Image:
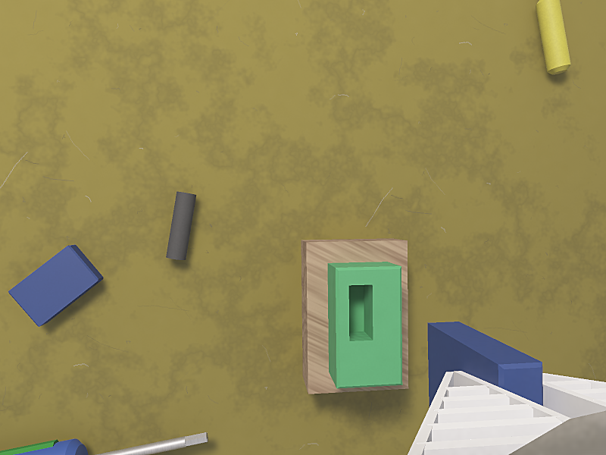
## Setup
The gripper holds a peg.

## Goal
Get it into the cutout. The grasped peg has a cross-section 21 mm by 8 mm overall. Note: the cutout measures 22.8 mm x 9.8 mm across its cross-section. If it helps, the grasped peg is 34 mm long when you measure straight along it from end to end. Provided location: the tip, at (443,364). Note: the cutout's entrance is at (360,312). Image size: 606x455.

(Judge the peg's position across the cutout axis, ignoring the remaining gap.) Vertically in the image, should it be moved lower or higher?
Lower
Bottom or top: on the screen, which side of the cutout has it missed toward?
top
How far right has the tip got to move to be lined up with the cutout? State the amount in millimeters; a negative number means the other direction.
-3.2
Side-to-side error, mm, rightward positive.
3.2 mm
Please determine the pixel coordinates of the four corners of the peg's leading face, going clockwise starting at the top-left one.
(429,324), (455,323), (456,403), (430,404)
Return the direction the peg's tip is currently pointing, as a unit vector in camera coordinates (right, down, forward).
[-0.09, 0.00, 1.00]
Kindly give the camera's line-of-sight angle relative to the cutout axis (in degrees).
18 degrees
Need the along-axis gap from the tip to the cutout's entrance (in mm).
72.5 mm
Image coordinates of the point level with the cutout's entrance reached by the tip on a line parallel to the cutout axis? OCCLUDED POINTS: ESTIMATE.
(368,306)
